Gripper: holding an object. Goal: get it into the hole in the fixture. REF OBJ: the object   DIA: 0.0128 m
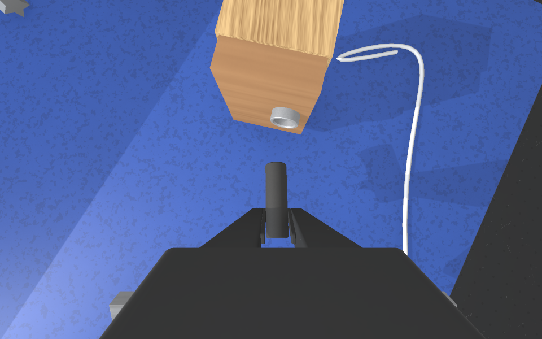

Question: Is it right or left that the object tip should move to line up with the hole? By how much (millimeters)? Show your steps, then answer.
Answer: Tip at (275, 164), hole at (283, 123)
Gap along the axis ≈ 26.6 mm
Pushed straight in, it lands at (284, 123)
Its miss has a component of 1.1 px right
Scale that way ≈ 1.59 px/mm
Offset = 1.1 / 1.59 = 0.7 mm
So: Left, 0.7 mm
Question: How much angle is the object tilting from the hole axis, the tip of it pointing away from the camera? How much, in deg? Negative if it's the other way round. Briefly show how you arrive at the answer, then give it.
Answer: If it were straight, the object would be seen about 81° from end-on
It's seen about 73° from end-on
Its rear end leans 81 - 73 = 8° towards the camera, so its tip points away from the camera
So: +8
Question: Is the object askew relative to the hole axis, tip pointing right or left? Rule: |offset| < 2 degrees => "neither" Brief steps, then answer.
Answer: Tip at (275, 164)
30 mm back along its center line: (276, 214)
If it were straight, that would be at (265, 213)
The difference has a component of 11.5 px right
At about 1.7 px/mm, that's 11.5 / 1.7 = 6.8 mm
Its rear end leans asin(6.8 / 30) = 13° that way, so its tip points left
So: Left
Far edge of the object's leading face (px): (275, 167)
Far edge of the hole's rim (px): (283, 126)
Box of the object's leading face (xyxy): [266, 161, 285, 167]
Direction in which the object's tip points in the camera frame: [-0.01, -0.96, 0.28]
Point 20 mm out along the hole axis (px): (277, 154)
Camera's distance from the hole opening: 14.7 cm
